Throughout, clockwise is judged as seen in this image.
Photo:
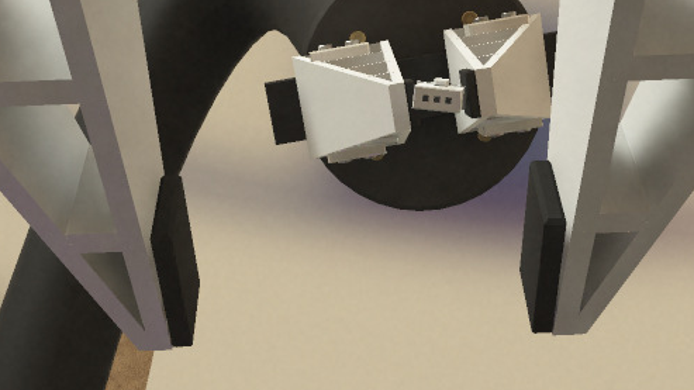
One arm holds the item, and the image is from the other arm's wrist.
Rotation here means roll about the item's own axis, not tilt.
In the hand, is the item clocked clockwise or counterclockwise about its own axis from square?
clockwise
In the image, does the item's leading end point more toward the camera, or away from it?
toward
